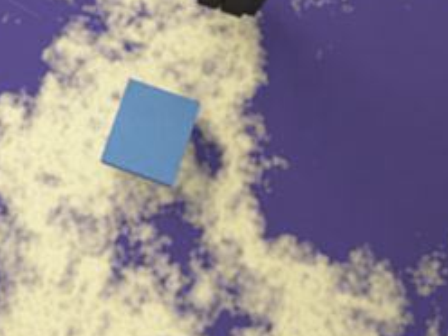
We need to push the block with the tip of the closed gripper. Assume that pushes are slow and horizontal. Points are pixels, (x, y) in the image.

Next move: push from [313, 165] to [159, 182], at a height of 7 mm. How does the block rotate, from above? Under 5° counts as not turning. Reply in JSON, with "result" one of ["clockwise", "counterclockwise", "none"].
{"result": "clockwise"}
